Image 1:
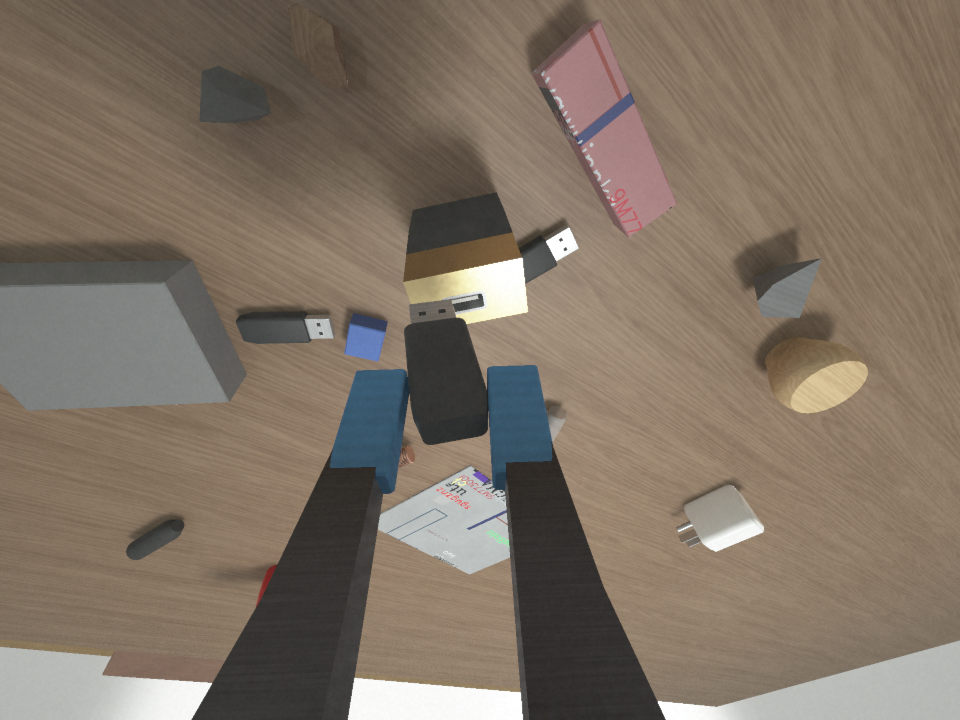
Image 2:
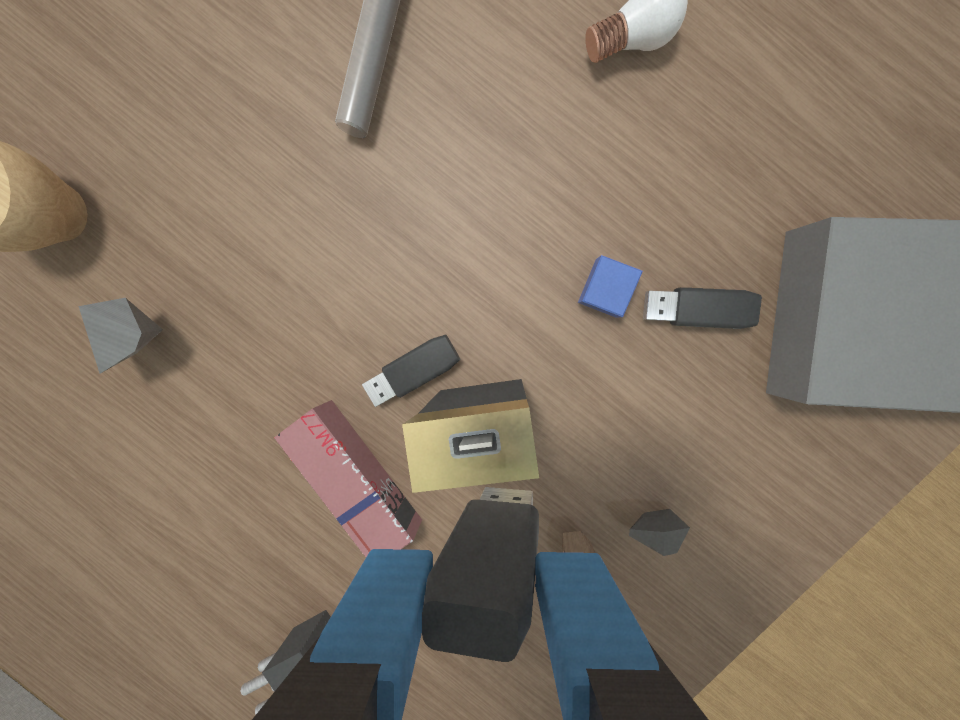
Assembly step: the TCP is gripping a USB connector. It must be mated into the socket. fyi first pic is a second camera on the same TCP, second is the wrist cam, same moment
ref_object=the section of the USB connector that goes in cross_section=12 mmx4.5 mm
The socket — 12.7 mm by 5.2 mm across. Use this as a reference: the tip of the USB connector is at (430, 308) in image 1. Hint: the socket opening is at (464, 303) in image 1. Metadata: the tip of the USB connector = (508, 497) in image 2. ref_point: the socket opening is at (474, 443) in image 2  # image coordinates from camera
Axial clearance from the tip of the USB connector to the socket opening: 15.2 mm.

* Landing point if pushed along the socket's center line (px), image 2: (508, 476)
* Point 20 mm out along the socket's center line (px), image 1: (468, 341)
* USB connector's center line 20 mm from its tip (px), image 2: (496, 538)
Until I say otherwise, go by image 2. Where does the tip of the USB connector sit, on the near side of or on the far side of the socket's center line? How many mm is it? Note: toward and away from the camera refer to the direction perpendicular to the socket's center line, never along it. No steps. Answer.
Far side, 7.6 mm
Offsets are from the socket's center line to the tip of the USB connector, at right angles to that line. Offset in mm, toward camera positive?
-7.6 mm
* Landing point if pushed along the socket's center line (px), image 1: (431, 280)
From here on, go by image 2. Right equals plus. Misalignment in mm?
11.4 mm
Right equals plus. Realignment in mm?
-11.4 mm
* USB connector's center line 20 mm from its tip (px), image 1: (439, 352)
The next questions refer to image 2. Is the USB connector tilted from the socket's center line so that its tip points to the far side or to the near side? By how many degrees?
Near side, 2.2°
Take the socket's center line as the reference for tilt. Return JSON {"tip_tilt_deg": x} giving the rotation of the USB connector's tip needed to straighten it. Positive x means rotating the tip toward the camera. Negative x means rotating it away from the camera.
{"tip_tilt_deg": -2.2}
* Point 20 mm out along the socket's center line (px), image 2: (466, 464)
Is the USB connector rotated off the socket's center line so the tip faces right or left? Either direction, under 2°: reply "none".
Right
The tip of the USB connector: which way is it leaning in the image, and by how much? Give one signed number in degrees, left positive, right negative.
-6.2°
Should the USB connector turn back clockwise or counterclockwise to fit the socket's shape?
counterclockwise
